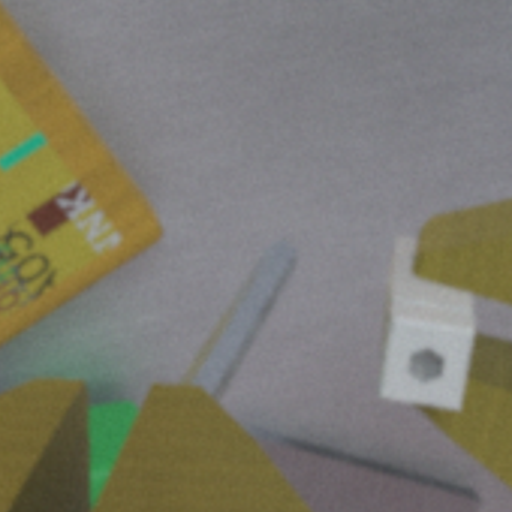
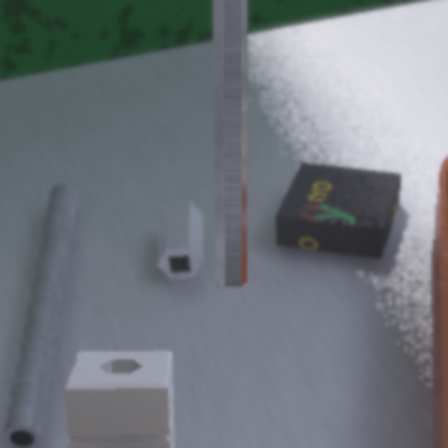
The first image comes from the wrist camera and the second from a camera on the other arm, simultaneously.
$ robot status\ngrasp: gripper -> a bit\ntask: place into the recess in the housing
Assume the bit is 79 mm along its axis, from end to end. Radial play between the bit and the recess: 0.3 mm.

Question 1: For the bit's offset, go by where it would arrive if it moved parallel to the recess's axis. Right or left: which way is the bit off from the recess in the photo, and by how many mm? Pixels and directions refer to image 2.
Right, 12.8 mm

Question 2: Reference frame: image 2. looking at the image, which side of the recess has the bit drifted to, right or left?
right

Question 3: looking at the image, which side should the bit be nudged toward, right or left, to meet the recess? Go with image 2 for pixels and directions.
left

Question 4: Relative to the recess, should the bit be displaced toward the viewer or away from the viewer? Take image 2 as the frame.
Toward the viewer

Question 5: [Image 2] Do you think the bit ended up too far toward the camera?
No

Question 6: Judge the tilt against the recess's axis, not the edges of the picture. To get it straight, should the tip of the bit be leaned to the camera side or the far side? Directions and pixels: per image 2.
Lean it 6° to the far side.

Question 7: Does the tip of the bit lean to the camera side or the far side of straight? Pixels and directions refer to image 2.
It leans to the camera side, by 6°.

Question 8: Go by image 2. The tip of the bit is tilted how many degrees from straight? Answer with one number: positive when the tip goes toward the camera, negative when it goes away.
+6°
